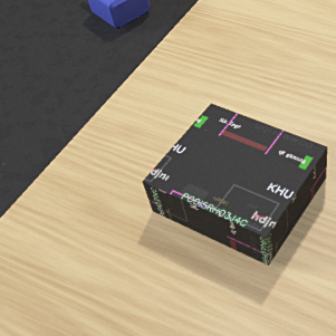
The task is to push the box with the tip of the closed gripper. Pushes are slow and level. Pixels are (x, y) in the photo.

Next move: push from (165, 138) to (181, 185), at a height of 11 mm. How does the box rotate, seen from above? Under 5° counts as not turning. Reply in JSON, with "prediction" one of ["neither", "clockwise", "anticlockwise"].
{"prediction": "anticlockwise"}
